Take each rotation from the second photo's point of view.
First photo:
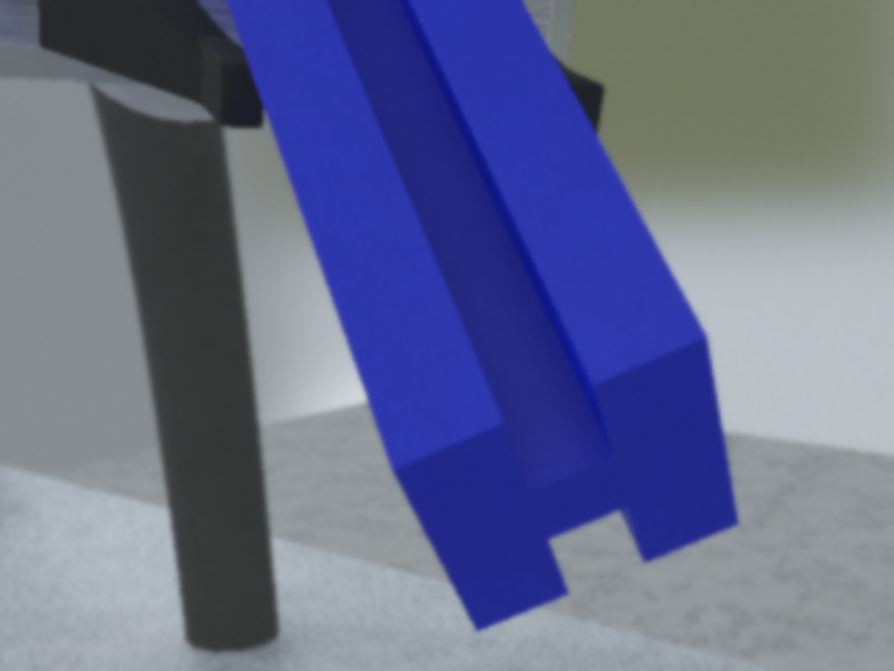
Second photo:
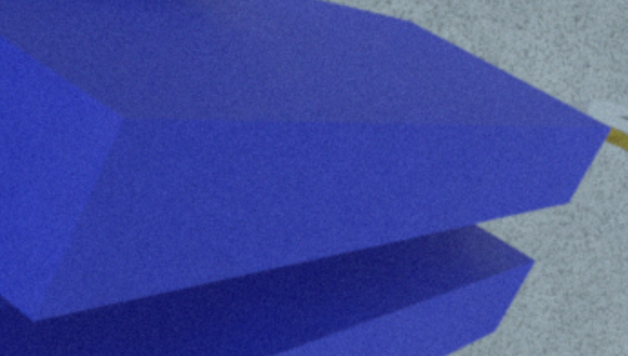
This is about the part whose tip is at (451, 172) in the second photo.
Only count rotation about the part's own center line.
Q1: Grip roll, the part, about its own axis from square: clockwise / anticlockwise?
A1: Clockwise
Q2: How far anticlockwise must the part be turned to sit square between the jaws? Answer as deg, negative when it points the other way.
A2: 30
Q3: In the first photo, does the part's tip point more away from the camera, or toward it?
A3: Toward
